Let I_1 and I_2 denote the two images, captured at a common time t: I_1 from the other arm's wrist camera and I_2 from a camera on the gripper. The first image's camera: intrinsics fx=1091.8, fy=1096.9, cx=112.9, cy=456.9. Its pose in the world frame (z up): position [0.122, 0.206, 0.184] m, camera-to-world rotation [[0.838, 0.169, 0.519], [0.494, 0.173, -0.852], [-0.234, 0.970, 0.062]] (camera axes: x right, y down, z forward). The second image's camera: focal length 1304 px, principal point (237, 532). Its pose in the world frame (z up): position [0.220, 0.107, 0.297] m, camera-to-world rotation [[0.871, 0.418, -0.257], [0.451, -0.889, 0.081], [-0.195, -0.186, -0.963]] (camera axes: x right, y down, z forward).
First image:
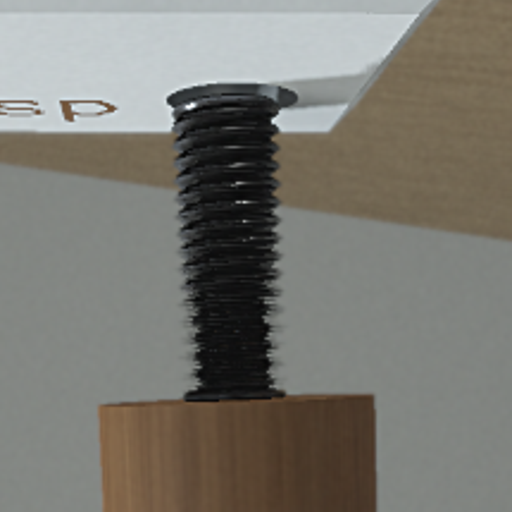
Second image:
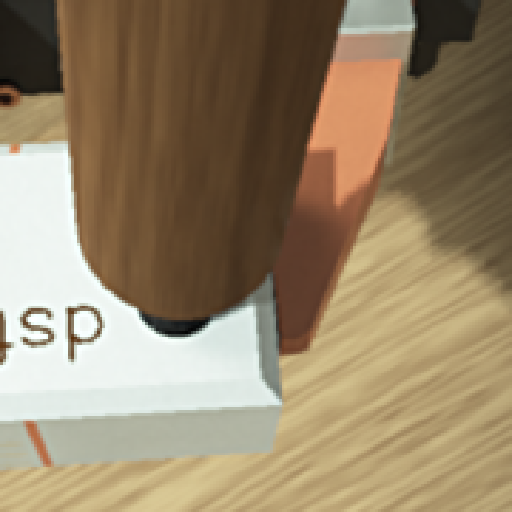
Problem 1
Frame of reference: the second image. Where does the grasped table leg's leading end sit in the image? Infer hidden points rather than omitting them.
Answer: (172, 301)
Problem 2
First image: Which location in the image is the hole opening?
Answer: (231, 100)
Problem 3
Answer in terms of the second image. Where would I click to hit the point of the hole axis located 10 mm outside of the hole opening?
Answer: (175, 263)
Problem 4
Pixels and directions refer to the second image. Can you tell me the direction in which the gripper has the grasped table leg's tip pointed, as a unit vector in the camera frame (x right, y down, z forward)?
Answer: [-0.08, 0.19, 0.98]
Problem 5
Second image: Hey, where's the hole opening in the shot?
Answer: (176, 298)
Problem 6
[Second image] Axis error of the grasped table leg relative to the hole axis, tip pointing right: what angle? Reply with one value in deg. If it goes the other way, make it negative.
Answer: -3
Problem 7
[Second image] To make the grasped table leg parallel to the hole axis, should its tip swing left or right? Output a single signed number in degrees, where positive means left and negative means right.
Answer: -3
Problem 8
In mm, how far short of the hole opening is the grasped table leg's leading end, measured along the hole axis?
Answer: 0.3 mm
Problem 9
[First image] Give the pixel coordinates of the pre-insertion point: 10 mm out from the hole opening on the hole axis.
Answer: (229, 241)
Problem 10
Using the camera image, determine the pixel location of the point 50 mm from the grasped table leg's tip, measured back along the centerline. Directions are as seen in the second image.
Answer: (195, 55)
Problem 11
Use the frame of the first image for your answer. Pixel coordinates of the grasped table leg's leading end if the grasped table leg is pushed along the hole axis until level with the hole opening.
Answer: (224, 101)
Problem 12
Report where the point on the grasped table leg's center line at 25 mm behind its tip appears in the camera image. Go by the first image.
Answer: (236, 452)
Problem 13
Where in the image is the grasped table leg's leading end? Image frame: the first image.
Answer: (224, 106)
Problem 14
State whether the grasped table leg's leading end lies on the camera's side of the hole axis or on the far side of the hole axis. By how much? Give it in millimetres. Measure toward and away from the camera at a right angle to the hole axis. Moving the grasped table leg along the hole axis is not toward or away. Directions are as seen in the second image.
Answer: camera's side, 0.4 mm
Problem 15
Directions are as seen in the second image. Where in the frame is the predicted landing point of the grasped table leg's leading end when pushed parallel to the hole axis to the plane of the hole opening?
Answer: (172, 302)
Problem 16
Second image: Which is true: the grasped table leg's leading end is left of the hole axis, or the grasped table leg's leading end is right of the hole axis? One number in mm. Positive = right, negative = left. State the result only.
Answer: -0.5
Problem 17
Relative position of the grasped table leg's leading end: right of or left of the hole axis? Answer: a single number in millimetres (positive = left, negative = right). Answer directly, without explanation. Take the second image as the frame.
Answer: 0.5
